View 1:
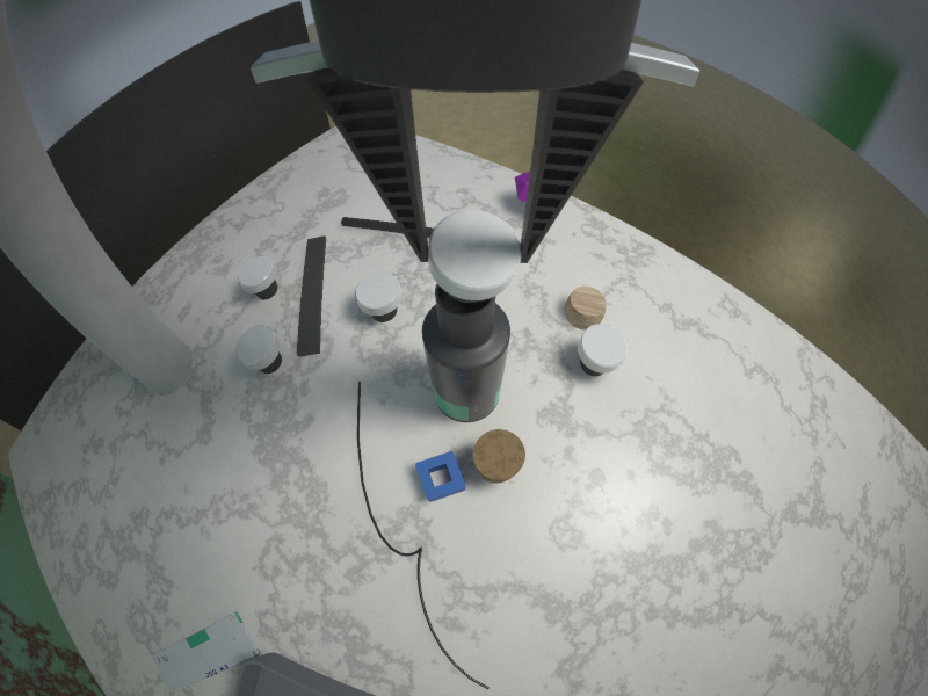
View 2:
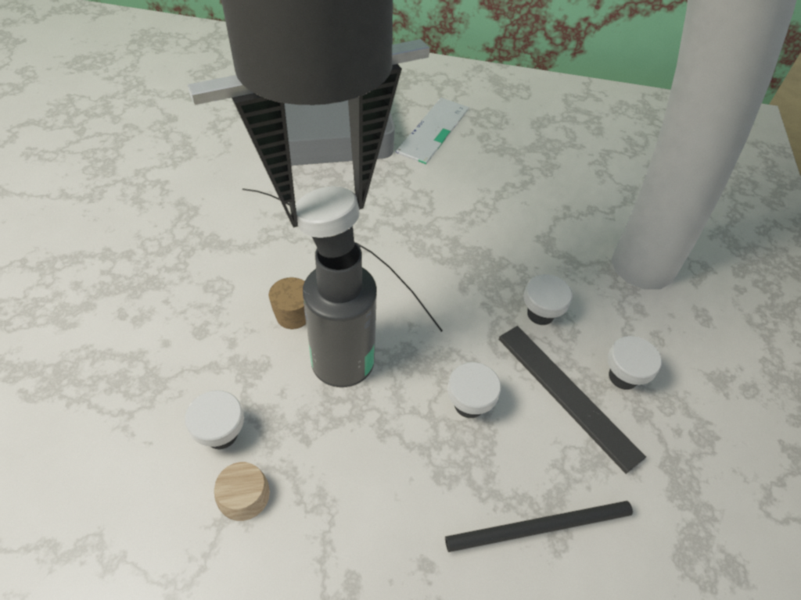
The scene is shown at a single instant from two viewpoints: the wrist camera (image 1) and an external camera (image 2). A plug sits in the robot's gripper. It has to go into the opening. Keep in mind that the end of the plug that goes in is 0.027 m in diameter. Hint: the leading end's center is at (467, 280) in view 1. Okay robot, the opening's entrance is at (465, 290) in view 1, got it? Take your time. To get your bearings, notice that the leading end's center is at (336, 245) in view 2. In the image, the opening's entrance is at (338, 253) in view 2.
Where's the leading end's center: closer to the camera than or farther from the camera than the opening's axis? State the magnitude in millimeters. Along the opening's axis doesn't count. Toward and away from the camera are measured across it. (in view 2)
0 mm

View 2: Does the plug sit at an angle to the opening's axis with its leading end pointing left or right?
Right

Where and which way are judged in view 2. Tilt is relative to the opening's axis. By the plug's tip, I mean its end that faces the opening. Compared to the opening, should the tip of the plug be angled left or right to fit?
Left.

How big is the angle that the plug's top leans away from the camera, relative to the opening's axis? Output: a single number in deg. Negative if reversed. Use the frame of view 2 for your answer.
11.4

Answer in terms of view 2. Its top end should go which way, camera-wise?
Toward the camera.

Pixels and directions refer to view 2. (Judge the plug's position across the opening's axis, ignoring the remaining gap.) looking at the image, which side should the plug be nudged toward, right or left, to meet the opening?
right

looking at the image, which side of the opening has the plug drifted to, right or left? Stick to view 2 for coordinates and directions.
left
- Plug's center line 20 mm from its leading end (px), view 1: (472, 260)
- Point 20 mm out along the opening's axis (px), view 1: (465, 262)
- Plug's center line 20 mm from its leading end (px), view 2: (329, 219)
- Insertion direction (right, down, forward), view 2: [-0.05, 0.61, 0.79]
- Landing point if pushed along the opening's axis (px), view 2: (336, 254)
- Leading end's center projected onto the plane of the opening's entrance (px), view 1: (467, 290)
